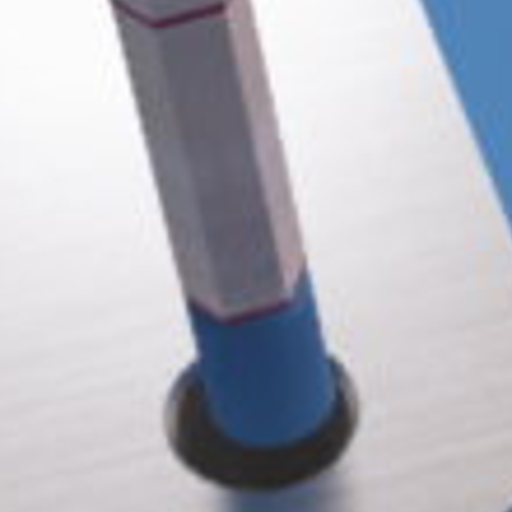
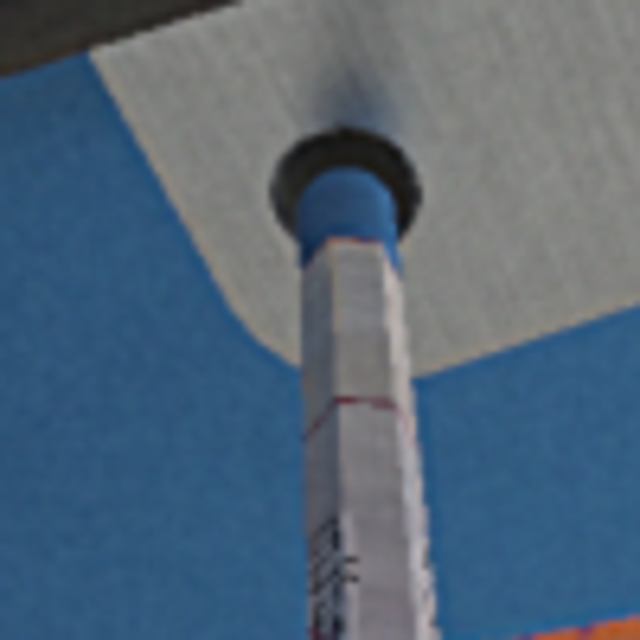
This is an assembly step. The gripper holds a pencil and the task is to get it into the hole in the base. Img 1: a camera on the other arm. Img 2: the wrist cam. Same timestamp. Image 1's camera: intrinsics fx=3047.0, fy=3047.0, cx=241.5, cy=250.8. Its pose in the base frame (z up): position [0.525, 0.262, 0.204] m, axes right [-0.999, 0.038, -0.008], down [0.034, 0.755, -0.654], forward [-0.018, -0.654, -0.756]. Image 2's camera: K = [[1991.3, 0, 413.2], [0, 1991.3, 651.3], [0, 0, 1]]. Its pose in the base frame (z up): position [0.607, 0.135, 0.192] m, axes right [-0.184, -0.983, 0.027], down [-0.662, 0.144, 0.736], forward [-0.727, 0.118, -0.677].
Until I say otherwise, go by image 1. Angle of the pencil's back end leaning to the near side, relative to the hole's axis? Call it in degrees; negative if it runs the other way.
-4

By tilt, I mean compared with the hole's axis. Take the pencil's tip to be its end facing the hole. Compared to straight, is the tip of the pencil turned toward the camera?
Yes

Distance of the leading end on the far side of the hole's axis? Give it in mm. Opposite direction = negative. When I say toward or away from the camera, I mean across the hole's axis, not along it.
-0.2

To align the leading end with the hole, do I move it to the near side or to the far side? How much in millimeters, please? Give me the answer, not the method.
Far side, 0.2 mm
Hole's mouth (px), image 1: (261, 412)
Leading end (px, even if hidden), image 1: (275, 409)
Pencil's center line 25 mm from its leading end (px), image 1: (204, 100)
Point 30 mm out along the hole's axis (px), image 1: (217, 59)
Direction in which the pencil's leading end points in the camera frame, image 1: [0.16, 0.68, 0.71]
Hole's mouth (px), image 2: (345, 194)
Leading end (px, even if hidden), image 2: (345, 207)
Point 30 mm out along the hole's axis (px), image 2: (334, 434)
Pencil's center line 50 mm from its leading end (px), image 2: (370, 600)
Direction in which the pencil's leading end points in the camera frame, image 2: [-0.06, -0.62, 0.78]
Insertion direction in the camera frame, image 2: [0.00, -0.69, 0.72]
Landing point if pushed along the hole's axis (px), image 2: (345, 204)
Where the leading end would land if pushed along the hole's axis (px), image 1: (275, 413)

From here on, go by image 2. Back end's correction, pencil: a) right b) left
b

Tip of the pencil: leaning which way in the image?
Left
